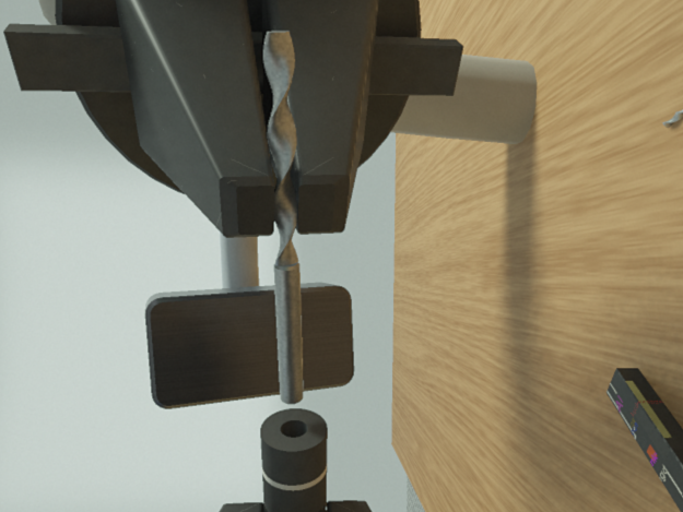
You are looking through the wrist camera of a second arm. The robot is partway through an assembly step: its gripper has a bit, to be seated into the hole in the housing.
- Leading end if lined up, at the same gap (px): (293, 411)
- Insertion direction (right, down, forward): [-0.04, 0.90, 0.44]
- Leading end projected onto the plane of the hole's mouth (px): (292, 415)
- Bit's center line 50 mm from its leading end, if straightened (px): (286, 87)

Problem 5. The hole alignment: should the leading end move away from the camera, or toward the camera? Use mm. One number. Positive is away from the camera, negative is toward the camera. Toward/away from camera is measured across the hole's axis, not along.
-3.5

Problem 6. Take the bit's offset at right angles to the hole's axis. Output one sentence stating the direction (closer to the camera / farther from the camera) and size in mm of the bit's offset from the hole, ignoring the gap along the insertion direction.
The bit is 3.5 mm farther from the camera.
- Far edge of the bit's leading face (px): (291, 391)
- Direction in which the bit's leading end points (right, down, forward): [-0.02, 0.88, 0.47]
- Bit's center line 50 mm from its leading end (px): (280, 88)
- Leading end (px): (291, 398)

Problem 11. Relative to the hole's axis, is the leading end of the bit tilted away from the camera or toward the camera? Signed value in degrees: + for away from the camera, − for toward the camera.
2

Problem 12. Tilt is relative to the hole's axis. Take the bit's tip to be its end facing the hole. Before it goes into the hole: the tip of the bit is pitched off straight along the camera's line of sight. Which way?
Away from the lens
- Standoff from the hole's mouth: 3.6 mm

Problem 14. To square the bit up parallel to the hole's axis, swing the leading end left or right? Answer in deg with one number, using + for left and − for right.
1
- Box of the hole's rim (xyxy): [280, 420, 307, 437]
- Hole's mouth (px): (294, 428)
